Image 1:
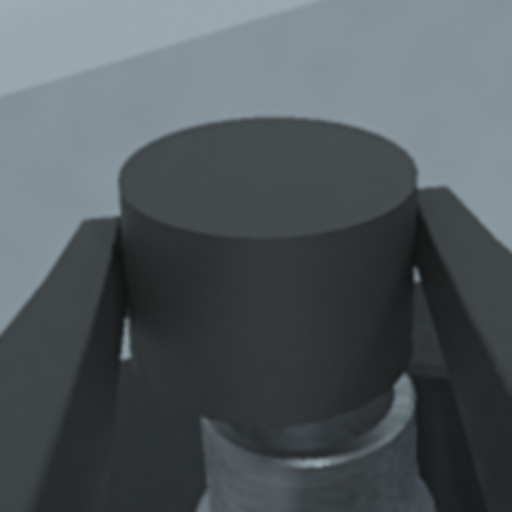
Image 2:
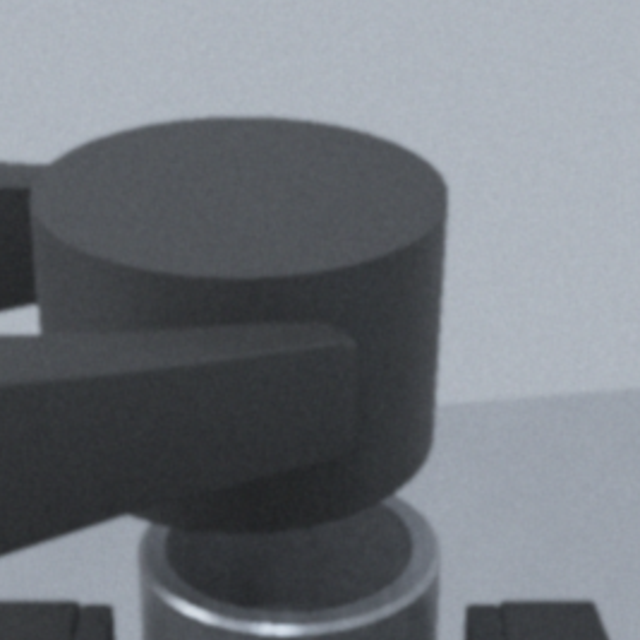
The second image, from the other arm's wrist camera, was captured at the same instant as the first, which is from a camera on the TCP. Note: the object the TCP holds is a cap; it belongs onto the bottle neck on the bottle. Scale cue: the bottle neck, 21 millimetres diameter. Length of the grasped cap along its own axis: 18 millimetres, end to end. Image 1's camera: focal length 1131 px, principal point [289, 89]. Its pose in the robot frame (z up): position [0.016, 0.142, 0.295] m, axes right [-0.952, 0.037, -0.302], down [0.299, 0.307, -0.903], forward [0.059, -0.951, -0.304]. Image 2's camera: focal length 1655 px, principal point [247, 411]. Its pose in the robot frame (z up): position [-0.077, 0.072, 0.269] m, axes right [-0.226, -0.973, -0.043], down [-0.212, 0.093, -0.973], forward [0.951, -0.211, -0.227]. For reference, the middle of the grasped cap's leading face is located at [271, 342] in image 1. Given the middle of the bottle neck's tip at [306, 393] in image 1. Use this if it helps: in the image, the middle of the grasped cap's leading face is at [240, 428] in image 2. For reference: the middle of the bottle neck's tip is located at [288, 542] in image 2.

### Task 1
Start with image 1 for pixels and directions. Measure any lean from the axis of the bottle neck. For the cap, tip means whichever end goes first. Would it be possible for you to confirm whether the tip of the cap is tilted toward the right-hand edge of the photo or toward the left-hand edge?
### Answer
It is tilted toward the left-hand edge.
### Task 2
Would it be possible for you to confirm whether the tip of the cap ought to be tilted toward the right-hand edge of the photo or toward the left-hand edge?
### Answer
It ought to be tilted toward the right-hand edge.
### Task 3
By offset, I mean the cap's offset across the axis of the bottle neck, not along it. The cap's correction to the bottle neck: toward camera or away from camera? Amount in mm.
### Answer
Away from camera, 2.6 mm.
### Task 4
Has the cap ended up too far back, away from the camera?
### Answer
No
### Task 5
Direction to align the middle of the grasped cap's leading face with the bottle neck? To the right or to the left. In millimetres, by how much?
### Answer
Right, 3.0 mm
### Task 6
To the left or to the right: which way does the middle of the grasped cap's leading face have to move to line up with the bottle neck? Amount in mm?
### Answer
Right, 3.0 mm
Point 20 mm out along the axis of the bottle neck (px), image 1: [294, 208]
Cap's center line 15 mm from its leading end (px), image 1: [268, 195]
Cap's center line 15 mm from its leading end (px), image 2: [239, 225]
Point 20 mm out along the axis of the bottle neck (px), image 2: [288, 273]
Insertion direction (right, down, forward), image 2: [0.01, 0.89, 0.46]
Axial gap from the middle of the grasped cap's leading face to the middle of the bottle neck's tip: 7.7 mm
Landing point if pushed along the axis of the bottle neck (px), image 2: [242, 525]
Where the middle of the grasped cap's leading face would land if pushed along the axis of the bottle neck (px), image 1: [277, 411]
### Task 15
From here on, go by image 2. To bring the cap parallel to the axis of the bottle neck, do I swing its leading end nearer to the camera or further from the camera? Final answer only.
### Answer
Nearer
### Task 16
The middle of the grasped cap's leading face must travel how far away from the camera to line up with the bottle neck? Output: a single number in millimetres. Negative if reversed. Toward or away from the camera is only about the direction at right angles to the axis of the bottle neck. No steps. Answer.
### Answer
-2.3
